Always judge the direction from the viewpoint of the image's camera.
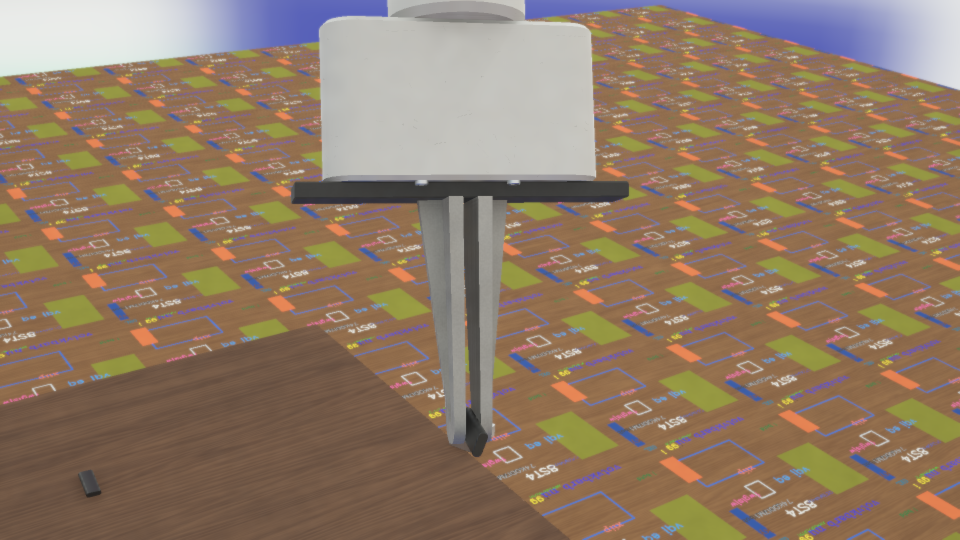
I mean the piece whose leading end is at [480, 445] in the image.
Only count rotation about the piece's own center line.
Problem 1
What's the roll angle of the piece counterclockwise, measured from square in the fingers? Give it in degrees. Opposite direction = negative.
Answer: -18

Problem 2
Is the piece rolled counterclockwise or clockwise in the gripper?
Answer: Clockwise
